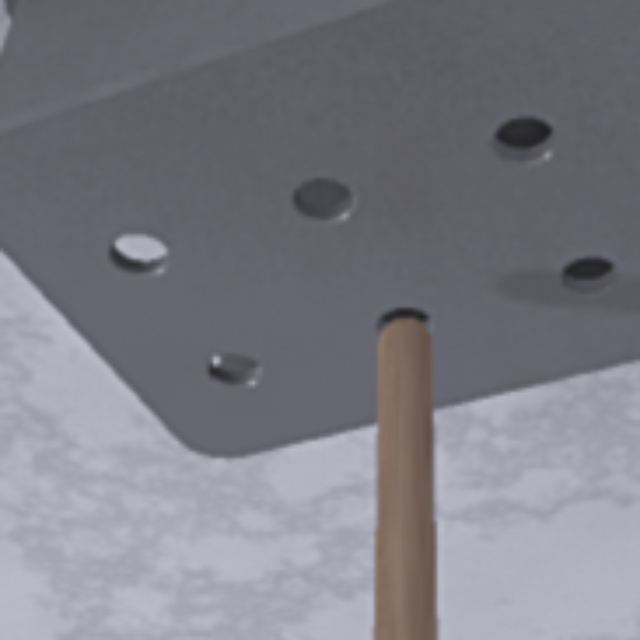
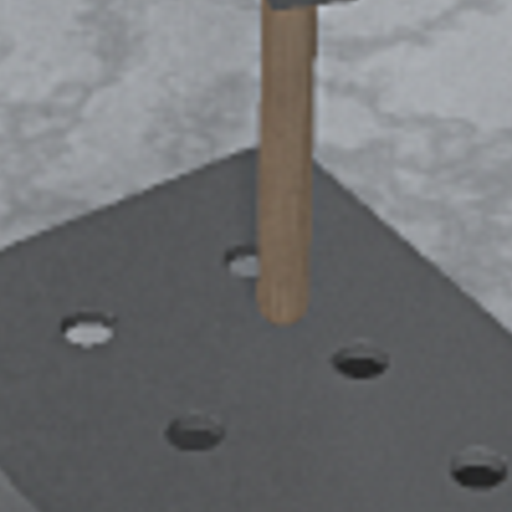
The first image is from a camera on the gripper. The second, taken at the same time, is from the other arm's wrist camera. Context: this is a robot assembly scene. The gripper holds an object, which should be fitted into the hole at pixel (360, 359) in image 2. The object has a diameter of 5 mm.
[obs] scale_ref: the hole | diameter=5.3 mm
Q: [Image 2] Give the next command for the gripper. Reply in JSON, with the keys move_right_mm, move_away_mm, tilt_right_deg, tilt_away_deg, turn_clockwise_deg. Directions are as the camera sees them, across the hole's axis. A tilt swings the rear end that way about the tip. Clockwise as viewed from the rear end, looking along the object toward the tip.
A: {"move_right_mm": 7.6, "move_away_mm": 1.7, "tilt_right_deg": 0, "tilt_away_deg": 0, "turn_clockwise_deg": 0}
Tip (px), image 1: (405, 324)
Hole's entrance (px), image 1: (405, 326)
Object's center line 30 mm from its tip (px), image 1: (405, 625)
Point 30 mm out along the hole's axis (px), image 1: (404, 600)
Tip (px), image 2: (282, 319)
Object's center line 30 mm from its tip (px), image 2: (288, 60)
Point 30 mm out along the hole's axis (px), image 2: (371, 106)
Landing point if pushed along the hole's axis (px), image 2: (281, 369)
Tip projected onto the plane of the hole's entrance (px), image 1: (405, 274)
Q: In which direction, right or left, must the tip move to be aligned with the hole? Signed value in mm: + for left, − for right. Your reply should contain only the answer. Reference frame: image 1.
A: 0.1
